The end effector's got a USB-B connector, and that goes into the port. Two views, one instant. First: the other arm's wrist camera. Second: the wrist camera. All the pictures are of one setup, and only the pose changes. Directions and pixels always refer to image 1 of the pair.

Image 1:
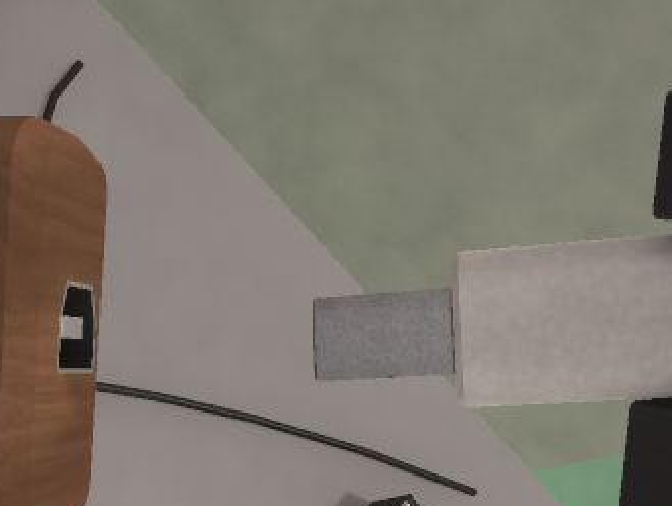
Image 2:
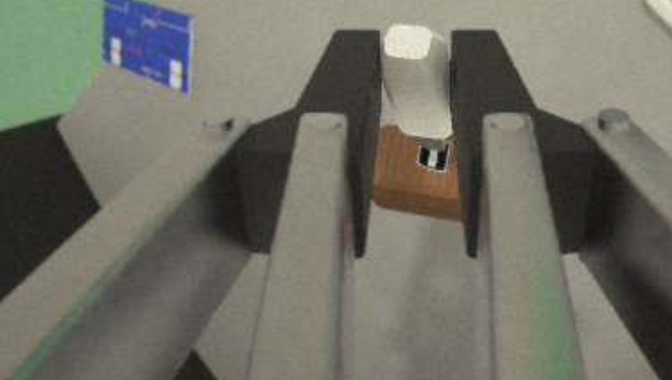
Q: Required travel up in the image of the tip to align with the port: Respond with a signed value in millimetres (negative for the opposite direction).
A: 0
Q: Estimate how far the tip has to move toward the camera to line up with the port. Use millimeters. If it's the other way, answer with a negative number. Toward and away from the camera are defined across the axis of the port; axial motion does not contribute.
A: -3
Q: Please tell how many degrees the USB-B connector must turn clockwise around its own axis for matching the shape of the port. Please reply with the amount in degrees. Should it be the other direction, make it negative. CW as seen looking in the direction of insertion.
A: 0
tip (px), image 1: (319, 340)
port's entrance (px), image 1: (77, 328)

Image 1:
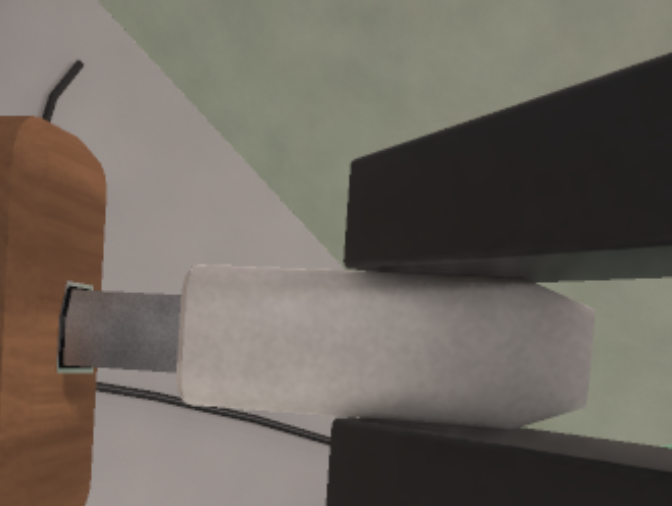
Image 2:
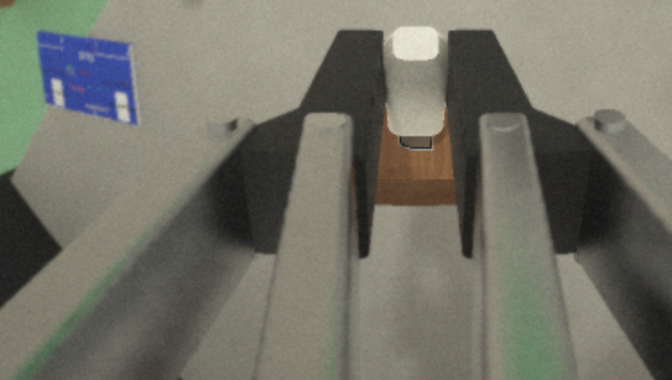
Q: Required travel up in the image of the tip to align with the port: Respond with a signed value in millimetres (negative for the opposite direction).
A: 0
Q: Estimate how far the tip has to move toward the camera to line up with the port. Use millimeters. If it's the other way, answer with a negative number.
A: 0
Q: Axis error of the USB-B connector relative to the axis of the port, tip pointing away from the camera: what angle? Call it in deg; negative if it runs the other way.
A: 0
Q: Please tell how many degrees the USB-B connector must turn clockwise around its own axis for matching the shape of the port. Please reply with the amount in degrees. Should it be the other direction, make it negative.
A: 0
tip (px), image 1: (79, 328)
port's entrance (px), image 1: (77, 328)

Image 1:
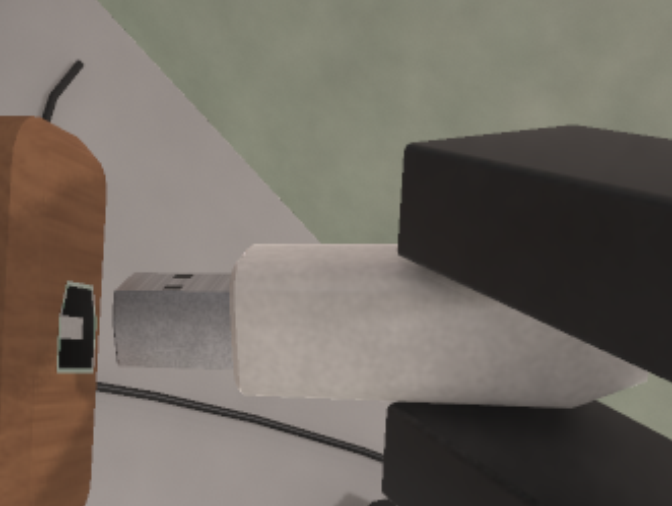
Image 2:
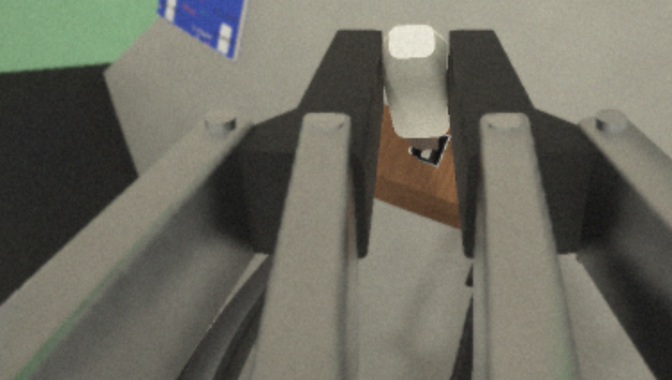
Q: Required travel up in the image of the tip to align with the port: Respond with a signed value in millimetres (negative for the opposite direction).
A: -1
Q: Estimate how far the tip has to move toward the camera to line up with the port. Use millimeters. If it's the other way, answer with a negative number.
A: 1
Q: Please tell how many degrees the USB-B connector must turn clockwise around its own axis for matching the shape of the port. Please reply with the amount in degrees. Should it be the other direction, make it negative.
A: 22
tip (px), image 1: (126, 316)
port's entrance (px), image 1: (77, 328)

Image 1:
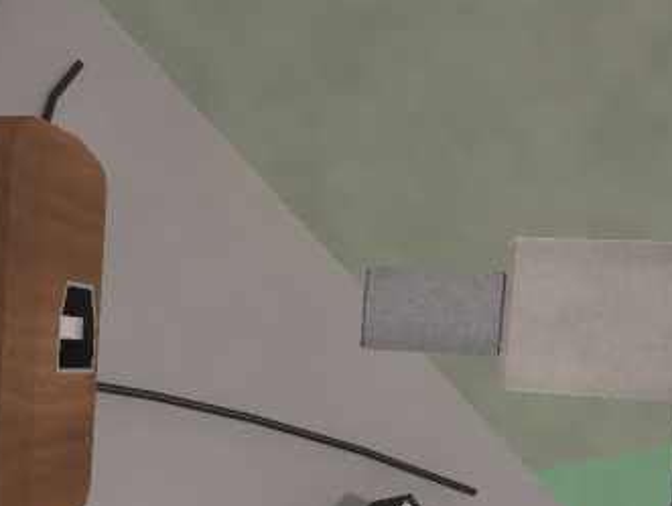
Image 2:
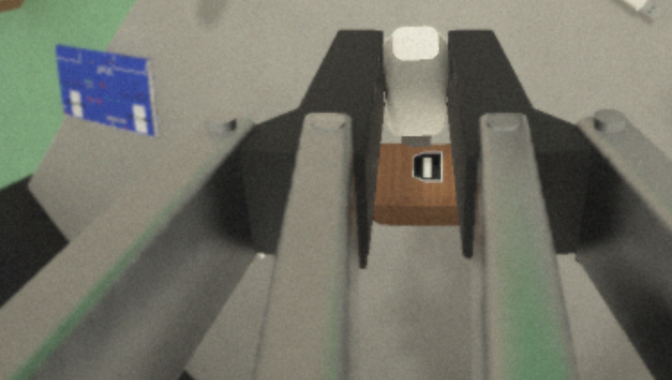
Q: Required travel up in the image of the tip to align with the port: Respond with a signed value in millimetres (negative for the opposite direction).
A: -4
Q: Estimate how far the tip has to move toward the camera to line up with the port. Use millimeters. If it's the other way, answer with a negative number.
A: 0
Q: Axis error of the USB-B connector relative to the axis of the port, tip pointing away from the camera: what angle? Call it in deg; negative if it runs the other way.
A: 0
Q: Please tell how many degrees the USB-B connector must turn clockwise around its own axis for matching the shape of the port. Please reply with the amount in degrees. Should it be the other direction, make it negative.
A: 3
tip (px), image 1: (368, 306)
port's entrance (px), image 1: (77, 328)

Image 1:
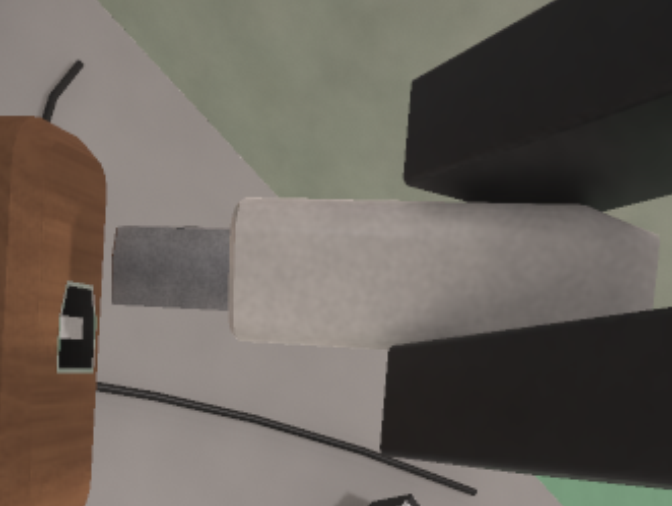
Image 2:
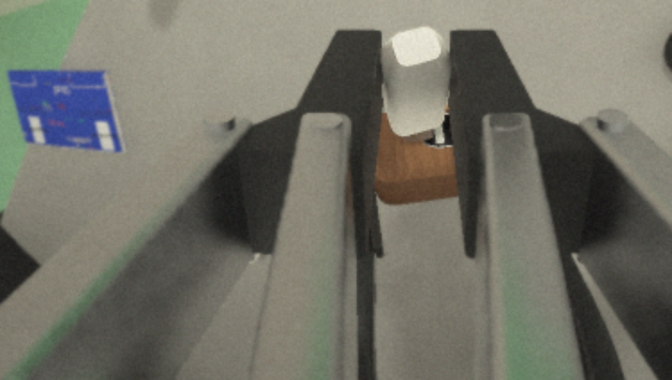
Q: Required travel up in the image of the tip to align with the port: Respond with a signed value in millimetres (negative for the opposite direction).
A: -7
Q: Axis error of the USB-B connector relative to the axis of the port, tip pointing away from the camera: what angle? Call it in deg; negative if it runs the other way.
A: 1
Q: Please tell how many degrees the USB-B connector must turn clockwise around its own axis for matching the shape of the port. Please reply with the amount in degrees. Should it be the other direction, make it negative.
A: 8
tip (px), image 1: (125, 263)
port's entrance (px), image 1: (77, 328)

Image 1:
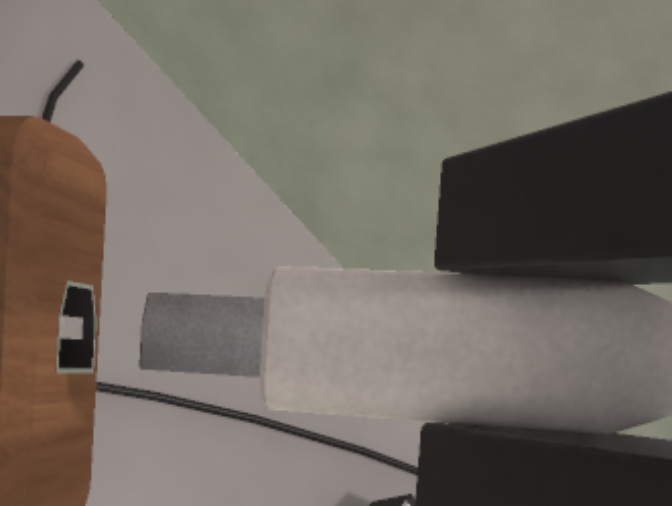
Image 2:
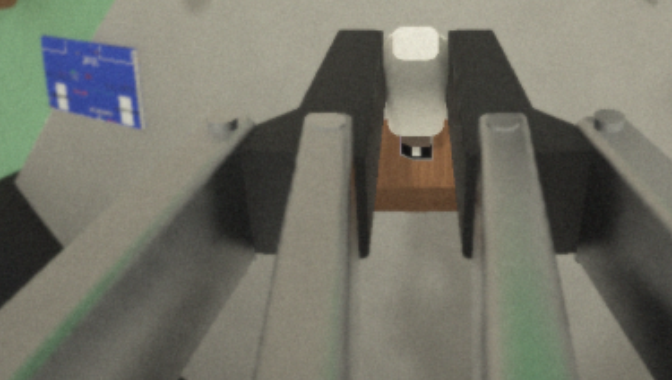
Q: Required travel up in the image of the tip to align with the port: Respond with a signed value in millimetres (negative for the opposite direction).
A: 0
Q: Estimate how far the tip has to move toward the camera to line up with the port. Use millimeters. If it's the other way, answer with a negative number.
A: 0
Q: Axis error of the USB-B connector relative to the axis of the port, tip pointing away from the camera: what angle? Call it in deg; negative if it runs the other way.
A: 0
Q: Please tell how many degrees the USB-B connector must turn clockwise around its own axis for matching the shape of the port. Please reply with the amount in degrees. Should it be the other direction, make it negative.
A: 0
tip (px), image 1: (153, 331)
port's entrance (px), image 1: (77, 328)
